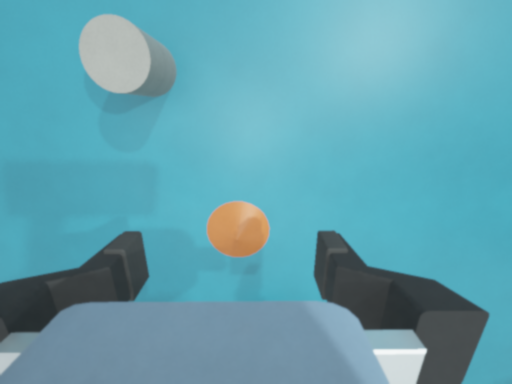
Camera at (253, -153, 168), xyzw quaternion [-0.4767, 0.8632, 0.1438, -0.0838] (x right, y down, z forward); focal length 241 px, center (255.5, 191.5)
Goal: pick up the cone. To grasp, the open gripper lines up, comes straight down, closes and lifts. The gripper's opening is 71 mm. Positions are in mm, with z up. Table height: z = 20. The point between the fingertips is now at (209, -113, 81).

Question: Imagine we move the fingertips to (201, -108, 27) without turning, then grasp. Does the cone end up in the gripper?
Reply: No

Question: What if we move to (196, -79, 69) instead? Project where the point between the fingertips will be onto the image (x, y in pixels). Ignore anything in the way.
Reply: (192, 291)

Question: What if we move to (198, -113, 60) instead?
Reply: (246, 246)
